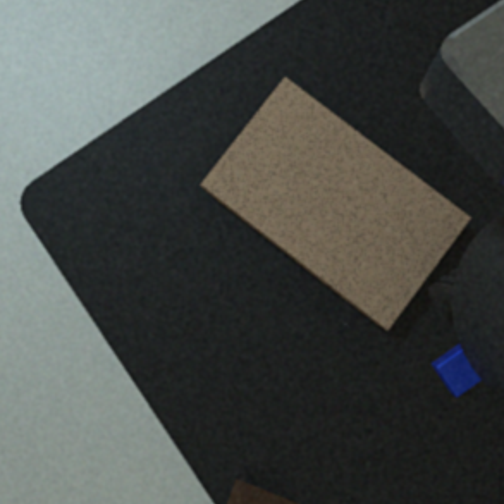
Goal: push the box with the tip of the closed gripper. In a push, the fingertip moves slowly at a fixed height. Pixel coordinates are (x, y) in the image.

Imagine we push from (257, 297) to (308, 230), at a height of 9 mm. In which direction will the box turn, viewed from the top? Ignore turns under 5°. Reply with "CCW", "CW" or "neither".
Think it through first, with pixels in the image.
In the image, it goes mostly up.
The center of mass is at (331, 202).
The push's line passes through the center of mass.
Pushing up, through the center of mass, slides it with almost no turn.
Answer: neither
